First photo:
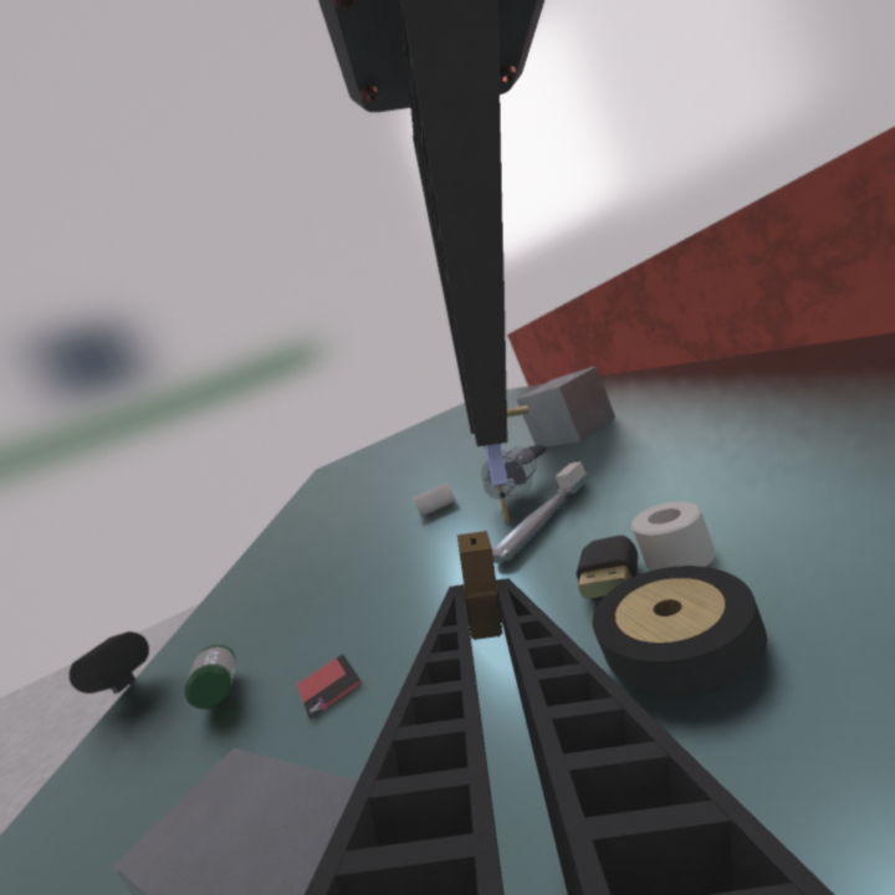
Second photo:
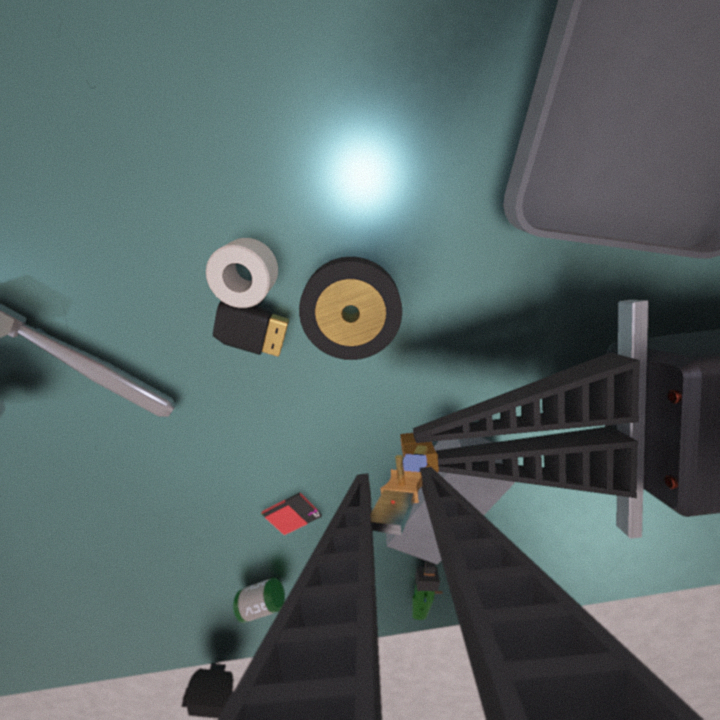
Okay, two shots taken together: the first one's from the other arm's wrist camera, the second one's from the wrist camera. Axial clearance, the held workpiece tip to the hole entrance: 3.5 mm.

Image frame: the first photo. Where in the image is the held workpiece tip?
(507, 523)
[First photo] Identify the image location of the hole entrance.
(473, 541)
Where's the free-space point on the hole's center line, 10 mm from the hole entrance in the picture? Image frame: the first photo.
(468, 503)
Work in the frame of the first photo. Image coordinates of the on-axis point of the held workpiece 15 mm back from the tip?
(496, 464)
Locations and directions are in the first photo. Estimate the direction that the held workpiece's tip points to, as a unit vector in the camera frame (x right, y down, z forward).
[0.17, 0.97, -0.19]
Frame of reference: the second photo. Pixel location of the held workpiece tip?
(422, 446)
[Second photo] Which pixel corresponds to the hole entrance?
(422, 464)
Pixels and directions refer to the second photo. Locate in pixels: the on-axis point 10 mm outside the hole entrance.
(426, 477)
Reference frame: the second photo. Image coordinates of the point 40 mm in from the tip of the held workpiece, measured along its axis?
(390, 513)
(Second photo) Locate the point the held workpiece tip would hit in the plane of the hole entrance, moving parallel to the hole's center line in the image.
(420, 442)
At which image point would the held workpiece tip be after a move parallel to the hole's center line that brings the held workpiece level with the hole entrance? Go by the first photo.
(509, 536)
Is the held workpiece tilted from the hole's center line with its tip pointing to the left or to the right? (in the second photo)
right
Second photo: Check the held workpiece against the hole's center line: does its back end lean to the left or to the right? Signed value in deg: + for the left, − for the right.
+21
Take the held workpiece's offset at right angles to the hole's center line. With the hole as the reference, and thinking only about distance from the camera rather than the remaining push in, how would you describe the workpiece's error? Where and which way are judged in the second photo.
Closer to the camera than the target
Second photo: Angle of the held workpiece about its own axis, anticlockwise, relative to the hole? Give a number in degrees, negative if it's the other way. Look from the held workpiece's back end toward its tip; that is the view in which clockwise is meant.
0
